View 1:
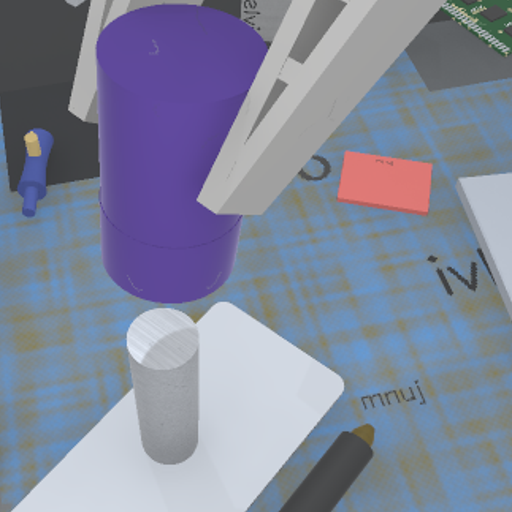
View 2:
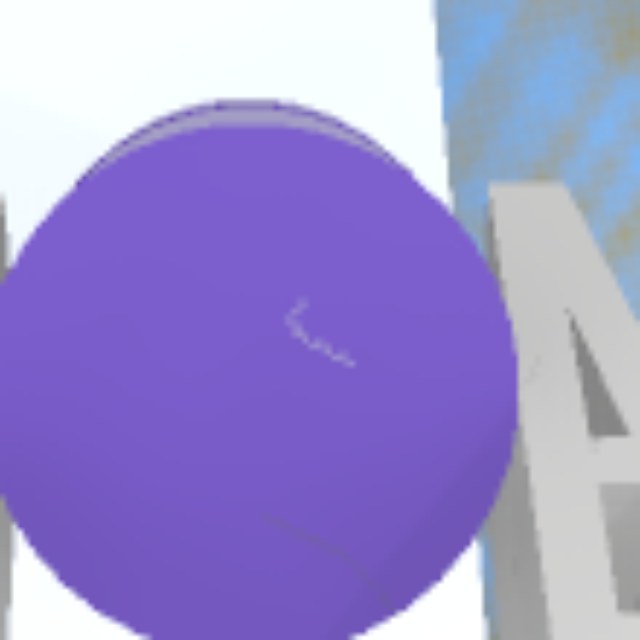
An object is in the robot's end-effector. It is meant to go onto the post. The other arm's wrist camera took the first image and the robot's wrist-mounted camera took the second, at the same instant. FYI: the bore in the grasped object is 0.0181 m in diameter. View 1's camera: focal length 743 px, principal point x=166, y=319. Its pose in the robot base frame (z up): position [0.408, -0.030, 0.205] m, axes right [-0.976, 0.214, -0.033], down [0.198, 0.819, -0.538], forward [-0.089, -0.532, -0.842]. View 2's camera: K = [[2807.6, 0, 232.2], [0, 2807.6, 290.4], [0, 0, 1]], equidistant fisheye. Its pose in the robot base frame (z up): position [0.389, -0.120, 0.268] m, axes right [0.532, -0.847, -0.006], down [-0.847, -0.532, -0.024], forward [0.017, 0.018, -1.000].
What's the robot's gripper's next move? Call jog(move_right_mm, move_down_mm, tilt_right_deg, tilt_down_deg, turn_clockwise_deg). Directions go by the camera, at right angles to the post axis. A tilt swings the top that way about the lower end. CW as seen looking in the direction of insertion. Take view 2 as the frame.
jog(0.2, -2.8, 0, -7, 0)
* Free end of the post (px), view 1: x=162, y=338
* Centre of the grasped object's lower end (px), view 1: x=168, y=252
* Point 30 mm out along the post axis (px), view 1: x=157, y=258
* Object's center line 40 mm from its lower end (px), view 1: x=180, y=76
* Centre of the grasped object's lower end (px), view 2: x=247, y=305
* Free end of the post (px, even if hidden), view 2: x=250, y=274
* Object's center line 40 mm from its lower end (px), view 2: x=249, y=382
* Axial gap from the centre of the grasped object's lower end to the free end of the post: 29.7 mm
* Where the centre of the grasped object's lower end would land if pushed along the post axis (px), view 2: x=247, y=312
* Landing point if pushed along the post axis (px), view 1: x=172, y=331

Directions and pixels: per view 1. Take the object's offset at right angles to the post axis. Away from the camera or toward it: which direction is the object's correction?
Toward the camera.

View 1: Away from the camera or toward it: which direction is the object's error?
Away from the camera.
